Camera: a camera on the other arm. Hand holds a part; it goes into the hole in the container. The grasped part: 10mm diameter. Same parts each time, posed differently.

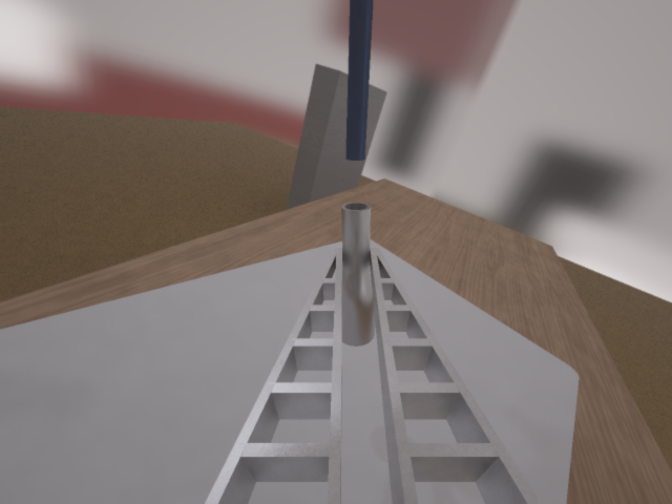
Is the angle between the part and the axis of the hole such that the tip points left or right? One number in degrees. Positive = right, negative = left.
-2.2

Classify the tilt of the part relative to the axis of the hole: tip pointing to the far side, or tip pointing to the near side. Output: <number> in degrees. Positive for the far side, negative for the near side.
-1.0
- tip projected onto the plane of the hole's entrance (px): [355, 205]
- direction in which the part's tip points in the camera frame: [-0.02, 0.91, 0.42]

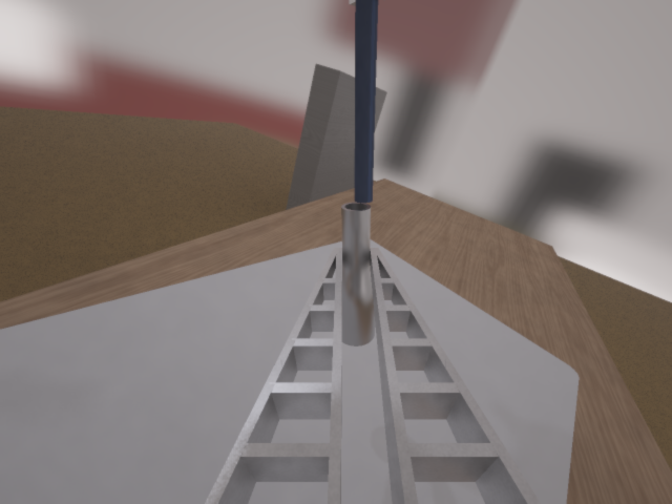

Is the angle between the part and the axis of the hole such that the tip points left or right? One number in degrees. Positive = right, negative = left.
-0.2

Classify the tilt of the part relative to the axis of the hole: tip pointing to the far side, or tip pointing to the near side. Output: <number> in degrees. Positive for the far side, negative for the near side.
-2.3
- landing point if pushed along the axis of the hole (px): [363, 204]
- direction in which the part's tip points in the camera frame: [0.01, 0.92, 0.40]

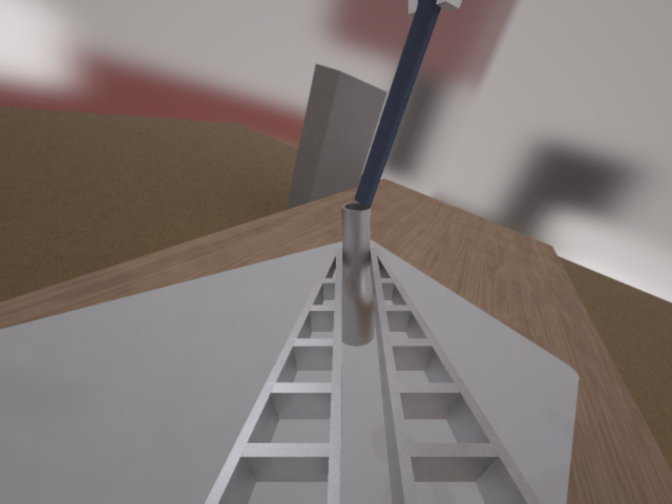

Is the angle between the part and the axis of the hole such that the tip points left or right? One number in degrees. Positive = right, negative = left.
-17.8

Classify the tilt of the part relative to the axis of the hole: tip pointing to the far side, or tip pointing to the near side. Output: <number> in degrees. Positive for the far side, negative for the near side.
-2.3
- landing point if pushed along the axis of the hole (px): [362, 205]
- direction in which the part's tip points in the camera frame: [-0.29, 0.87, 0.40]

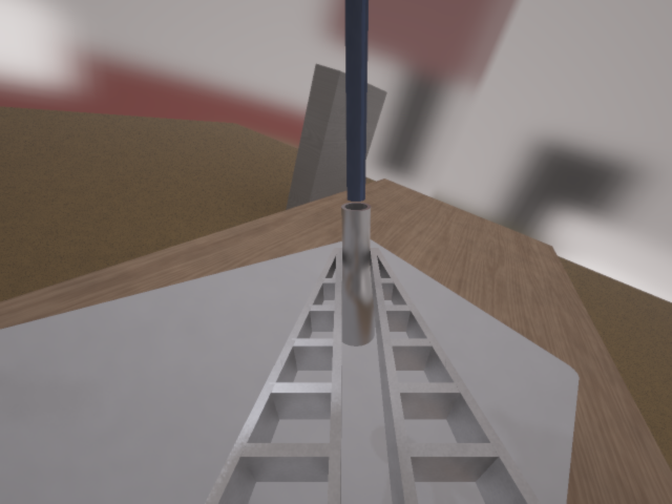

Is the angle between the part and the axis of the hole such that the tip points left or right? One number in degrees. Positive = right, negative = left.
0.0

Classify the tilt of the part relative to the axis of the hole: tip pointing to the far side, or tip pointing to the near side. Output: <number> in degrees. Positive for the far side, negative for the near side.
0.0
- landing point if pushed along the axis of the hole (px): [356, 206]
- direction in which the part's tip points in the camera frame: [0.02, 0.90, 0.44]

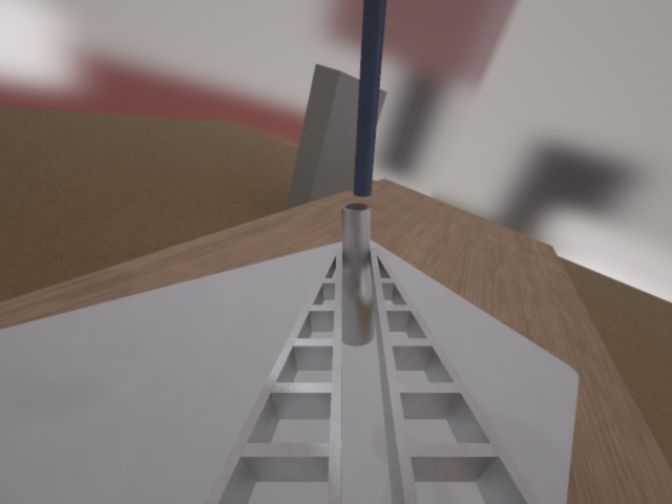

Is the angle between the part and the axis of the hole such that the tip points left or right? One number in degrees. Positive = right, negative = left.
-3.1

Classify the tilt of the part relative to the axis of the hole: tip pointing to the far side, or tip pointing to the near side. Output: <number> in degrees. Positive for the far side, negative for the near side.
-0.5
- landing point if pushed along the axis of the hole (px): [362, 203]
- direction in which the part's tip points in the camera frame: [-0.04, 0.90, 0.43]

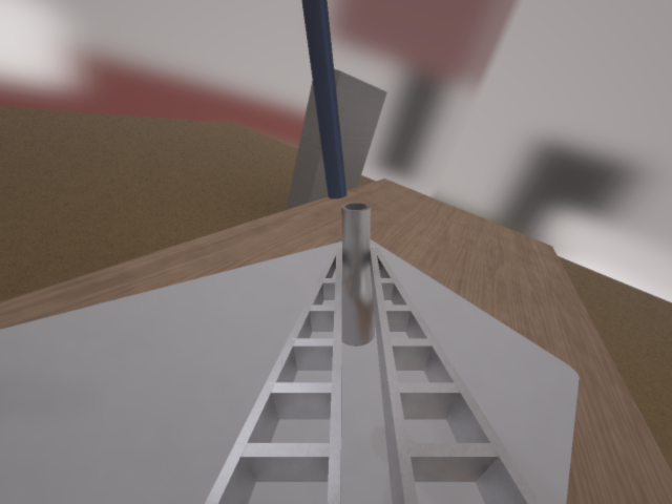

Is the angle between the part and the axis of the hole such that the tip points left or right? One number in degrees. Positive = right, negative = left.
5.0

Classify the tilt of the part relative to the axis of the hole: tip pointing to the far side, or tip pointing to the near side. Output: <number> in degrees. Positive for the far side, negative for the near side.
3.2
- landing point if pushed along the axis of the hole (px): [337, 208]
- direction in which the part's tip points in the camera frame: [0.10, 0.87, 0.48]

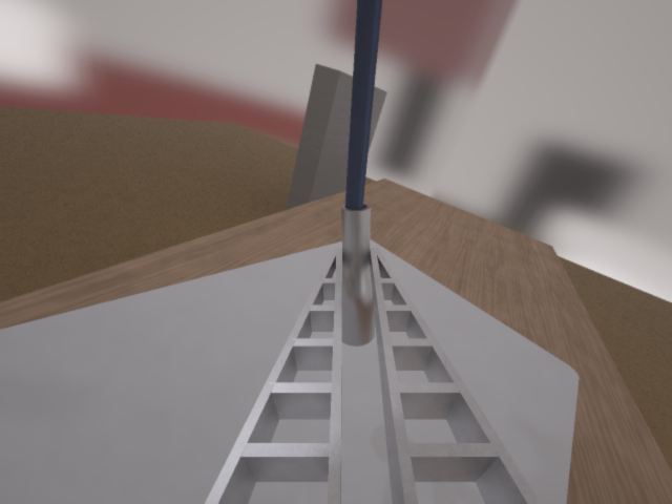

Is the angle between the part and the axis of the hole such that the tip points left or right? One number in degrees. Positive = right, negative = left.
-4.1

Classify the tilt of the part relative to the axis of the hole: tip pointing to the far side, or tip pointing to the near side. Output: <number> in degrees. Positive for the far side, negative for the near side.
5.8
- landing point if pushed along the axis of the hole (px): [354, 205]
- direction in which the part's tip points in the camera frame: [-0.05, 0.85, 0.53]

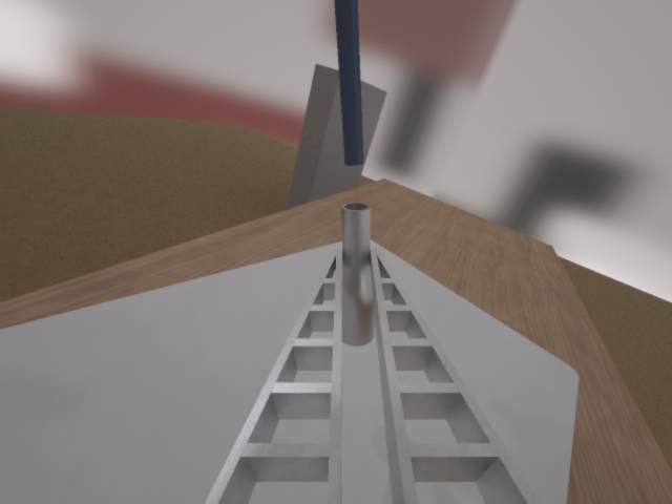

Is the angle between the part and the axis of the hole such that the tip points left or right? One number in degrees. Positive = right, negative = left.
3.0

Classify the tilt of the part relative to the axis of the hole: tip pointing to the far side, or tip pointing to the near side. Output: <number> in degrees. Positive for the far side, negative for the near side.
-0.7
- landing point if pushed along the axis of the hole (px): [354, 204]
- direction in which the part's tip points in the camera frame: [0.07, 0.90, 0.42]
